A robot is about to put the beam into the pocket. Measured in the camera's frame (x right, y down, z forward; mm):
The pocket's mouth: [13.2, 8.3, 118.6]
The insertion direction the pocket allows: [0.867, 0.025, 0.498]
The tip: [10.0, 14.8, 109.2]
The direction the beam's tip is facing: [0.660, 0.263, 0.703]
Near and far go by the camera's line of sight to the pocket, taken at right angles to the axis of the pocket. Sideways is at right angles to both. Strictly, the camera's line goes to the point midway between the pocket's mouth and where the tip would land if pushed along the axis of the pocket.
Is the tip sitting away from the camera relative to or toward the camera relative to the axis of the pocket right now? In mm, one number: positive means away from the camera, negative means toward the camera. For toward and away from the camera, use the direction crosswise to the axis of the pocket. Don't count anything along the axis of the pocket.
-6
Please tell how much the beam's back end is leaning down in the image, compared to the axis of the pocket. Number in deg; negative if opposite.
-12
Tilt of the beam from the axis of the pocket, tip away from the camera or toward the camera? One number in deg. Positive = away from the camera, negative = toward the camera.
18
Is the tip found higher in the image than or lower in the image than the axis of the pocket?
Lower
